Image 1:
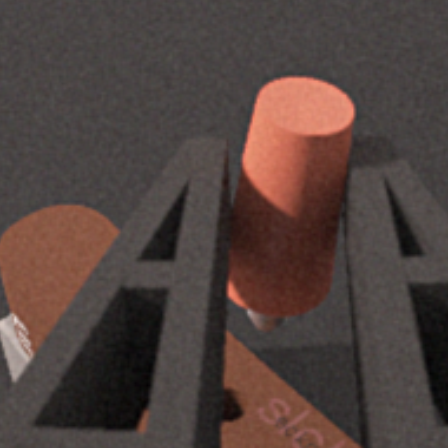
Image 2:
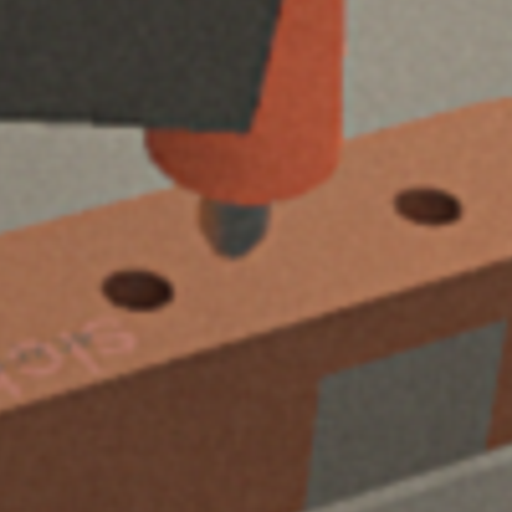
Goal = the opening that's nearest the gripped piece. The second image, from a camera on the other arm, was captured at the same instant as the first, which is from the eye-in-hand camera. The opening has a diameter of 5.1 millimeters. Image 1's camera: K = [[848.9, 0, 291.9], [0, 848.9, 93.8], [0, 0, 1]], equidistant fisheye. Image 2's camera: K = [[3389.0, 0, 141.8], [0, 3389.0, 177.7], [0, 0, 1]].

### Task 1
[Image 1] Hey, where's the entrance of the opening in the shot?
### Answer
(226, 404)
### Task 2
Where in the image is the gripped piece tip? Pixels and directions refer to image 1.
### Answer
(266, 322)
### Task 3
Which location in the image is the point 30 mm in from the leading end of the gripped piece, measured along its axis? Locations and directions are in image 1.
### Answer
(303, 119)
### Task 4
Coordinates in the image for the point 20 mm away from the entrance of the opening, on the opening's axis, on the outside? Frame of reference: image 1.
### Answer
(227, 296)
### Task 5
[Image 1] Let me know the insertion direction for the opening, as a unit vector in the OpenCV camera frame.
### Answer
[-0.06, 0.82, 0.57]
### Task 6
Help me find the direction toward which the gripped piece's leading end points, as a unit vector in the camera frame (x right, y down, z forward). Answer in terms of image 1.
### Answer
[-0.14, 0.82, 0.56]
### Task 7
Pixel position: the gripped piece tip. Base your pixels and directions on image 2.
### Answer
(231, 246)
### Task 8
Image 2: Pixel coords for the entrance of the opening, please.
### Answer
(137, 290)
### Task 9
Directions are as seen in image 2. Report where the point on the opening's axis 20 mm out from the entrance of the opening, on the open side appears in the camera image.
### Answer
(160, 39)
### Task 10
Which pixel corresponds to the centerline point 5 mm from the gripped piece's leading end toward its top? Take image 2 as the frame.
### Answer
(237, 186)
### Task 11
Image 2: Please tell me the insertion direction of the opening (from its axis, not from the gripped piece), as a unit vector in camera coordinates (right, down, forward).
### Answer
[-0.07, 0.83, 0.55]
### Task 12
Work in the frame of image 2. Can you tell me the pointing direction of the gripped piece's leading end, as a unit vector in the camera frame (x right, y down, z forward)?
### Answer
[-0.06, 0.79, 0.61]
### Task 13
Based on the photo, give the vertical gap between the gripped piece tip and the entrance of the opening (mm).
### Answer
8.1 mm
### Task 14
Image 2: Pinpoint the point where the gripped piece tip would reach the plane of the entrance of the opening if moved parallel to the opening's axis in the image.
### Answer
(220, 345)
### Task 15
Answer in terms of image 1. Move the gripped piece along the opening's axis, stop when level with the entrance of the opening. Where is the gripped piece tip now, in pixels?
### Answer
(263, 362)
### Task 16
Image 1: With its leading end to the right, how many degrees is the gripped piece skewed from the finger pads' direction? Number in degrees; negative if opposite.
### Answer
-8
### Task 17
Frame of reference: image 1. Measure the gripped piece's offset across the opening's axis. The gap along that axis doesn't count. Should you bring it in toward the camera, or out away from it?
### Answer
In toward the camera
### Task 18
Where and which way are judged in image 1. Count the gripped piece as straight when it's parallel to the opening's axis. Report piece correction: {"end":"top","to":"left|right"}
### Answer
{"end":"top","to":"left"}
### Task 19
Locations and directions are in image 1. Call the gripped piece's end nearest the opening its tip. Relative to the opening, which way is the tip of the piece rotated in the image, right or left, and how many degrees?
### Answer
Left, 4 degrees
